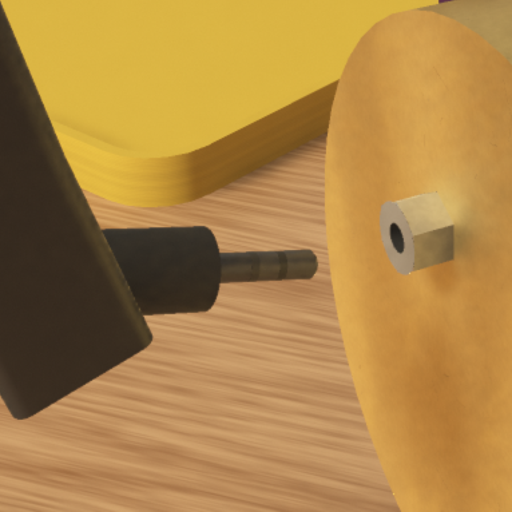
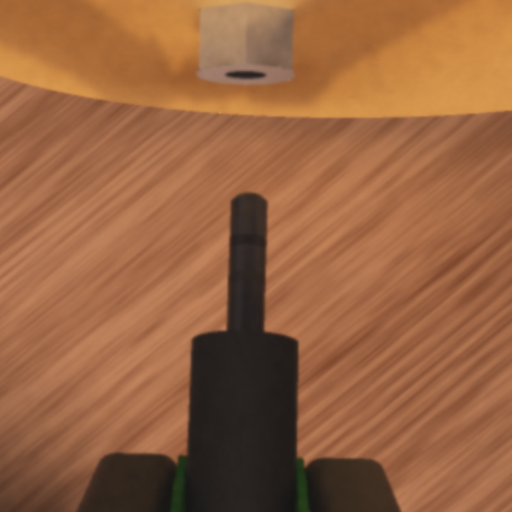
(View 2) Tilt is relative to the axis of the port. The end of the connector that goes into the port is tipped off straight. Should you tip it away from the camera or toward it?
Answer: toward
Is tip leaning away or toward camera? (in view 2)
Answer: away
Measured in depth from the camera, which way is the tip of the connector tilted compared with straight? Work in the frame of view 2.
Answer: Away from the camera
